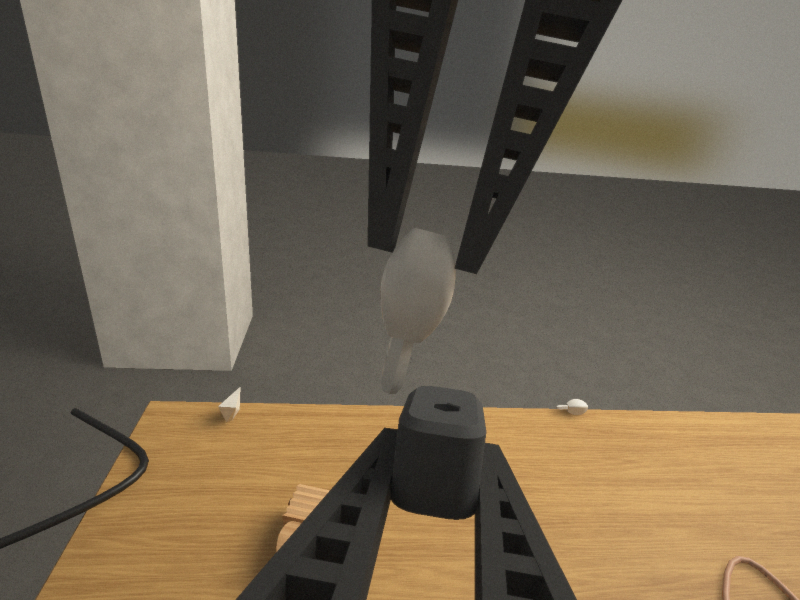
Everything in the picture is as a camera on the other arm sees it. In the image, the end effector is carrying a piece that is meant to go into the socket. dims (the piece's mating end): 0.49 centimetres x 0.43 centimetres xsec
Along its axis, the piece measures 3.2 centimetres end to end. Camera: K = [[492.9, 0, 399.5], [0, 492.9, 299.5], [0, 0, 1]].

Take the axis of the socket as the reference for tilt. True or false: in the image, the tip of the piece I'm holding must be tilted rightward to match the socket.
True

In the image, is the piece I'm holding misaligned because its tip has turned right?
No

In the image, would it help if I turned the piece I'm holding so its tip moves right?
Yes

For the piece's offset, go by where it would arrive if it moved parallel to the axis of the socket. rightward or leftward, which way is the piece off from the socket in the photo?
leftward

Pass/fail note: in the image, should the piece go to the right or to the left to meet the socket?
To the right

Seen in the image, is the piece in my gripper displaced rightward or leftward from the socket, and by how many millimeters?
Leftward, 11.4 mm

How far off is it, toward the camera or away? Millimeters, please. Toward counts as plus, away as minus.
-1.2 mm

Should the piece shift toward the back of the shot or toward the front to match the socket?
Toward the front

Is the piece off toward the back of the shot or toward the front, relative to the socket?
Toward the back
